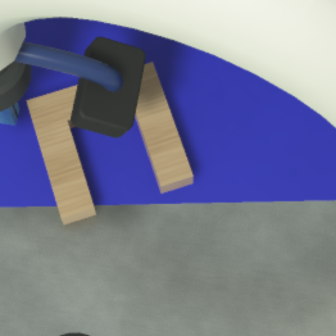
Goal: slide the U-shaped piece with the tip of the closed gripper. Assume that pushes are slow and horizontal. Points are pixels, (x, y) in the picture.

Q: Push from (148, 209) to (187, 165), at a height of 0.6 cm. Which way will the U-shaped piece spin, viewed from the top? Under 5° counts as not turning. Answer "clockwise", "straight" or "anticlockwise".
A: anticlockwise
